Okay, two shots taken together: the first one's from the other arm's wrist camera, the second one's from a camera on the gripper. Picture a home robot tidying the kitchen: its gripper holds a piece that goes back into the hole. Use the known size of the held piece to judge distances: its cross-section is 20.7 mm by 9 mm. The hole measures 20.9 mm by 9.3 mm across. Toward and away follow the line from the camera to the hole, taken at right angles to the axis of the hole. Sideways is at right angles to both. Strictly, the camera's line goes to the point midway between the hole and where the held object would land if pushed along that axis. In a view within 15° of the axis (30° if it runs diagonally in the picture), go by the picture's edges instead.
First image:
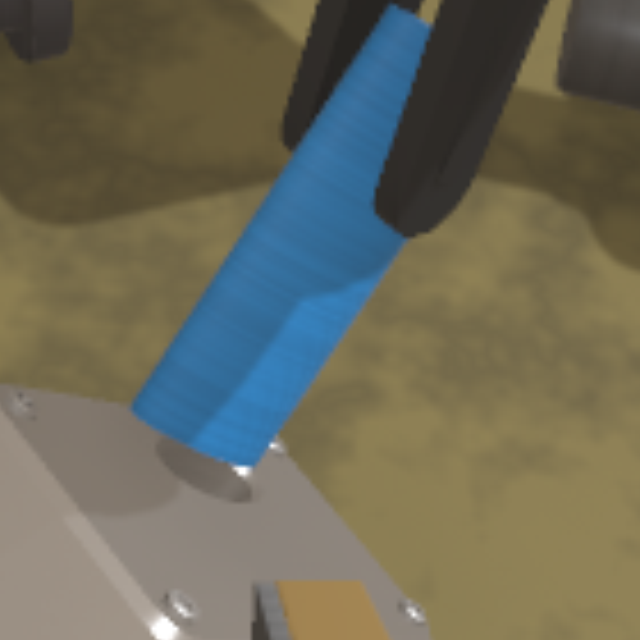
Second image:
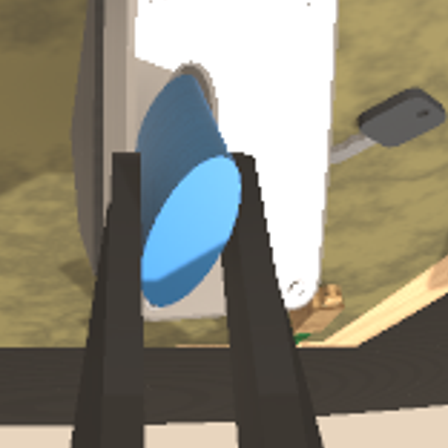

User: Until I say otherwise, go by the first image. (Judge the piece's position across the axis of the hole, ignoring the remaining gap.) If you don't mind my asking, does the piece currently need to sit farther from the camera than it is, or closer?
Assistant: closer
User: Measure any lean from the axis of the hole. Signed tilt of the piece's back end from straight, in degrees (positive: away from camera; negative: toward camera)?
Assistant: +3°
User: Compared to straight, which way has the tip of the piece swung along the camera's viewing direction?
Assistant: Toward the camera
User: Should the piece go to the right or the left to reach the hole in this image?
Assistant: The right
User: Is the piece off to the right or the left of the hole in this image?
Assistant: The left
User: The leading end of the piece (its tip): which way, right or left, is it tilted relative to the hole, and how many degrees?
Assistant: Right, 9°
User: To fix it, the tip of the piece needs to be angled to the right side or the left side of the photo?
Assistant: It needs to be angled to the left side.
